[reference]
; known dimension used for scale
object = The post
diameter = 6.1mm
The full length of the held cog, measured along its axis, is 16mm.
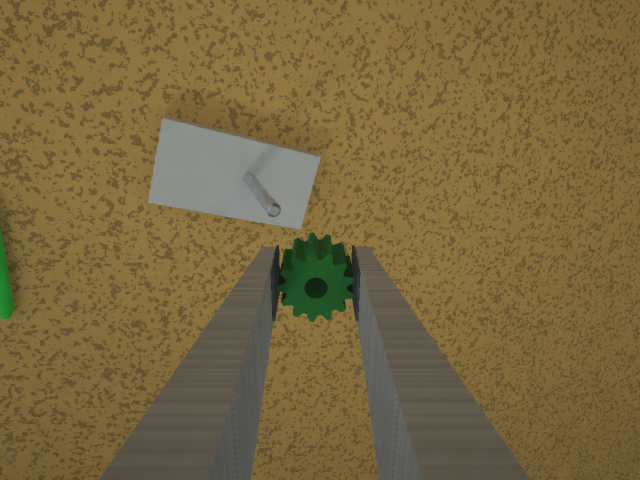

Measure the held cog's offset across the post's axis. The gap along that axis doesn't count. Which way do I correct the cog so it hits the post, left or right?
left

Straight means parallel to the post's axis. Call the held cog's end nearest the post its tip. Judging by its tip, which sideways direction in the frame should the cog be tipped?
Left

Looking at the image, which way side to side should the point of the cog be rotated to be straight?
Left

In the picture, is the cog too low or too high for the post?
It's too low in the picture.
